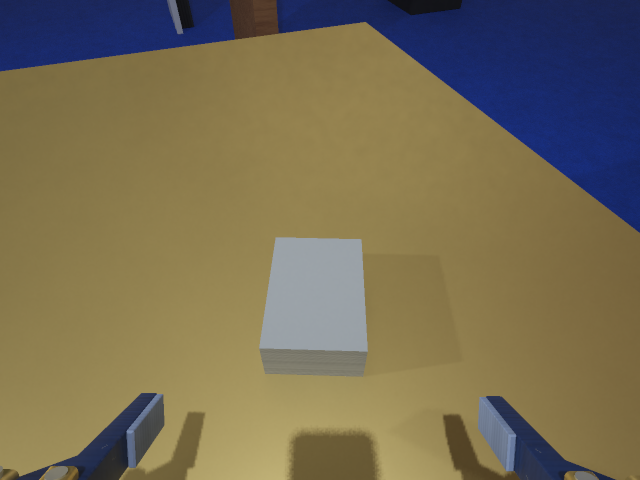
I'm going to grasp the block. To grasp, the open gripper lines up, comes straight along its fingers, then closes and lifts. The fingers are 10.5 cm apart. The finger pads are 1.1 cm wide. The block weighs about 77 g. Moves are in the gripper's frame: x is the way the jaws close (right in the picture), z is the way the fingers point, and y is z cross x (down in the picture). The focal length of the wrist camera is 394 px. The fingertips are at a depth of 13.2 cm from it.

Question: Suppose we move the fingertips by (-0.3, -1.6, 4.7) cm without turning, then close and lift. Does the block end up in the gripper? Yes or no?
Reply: No
